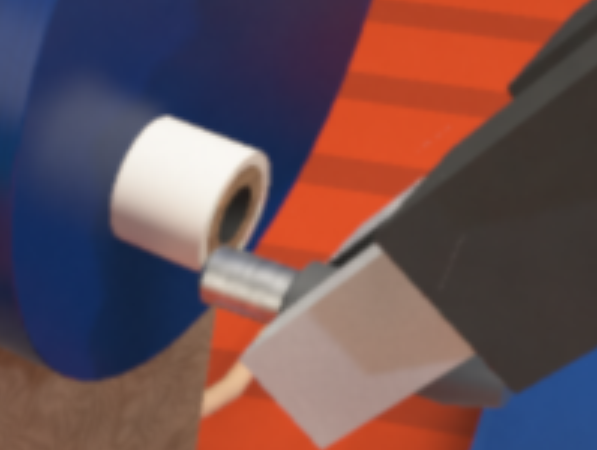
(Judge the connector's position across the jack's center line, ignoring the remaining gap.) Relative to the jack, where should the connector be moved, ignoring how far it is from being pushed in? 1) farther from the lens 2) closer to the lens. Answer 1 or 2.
1

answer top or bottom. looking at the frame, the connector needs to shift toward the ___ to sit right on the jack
top

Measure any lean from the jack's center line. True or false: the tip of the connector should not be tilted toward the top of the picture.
False
